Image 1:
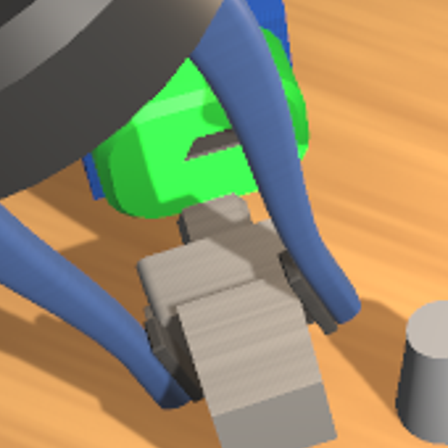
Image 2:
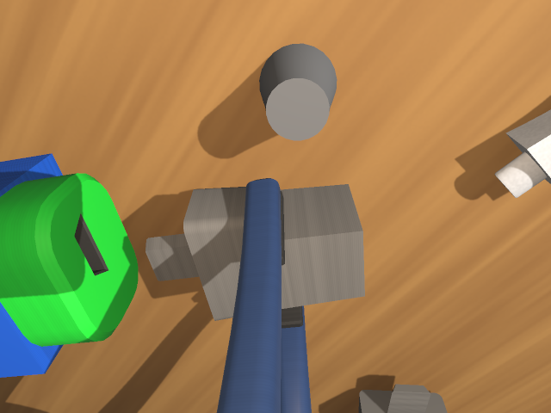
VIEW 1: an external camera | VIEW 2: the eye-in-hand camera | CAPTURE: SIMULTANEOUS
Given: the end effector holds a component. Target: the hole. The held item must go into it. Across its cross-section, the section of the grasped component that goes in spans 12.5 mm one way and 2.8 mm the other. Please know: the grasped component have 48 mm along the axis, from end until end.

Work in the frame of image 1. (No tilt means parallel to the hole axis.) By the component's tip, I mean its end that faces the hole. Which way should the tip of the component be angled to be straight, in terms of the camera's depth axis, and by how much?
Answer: Away from the camera, 2°
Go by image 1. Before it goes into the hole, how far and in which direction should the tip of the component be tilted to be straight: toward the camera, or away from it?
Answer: 2° away from the camera
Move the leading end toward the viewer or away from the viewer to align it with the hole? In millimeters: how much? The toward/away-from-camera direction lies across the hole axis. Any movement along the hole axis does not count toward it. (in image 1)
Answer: toward, 0.5 mm
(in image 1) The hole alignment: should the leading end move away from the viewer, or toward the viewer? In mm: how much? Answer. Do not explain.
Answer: toward, 0.5 mm
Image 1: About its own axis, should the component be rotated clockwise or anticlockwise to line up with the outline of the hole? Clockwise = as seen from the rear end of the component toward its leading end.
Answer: clockwise
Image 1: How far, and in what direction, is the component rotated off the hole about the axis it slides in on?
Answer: 4 degrees counterclockwise
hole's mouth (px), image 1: [226, 139]
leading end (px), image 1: [209, 204]
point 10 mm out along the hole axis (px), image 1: [241, 179]
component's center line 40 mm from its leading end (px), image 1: [264, 390]
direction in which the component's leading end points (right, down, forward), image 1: [-0.33, -0.69, 0.64]
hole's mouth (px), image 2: [90, 249]
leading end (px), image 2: [153, 262]
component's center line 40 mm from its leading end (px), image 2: [323, 242]
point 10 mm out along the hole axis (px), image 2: [131, 244]
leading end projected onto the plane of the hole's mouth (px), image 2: [103, 268]
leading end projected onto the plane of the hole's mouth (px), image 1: [191, 154]
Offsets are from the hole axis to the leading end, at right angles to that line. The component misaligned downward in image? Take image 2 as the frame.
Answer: Yes
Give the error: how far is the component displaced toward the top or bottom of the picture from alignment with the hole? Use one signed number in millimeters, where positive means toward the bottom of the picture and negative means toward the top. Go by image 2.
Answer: +4.8 mm
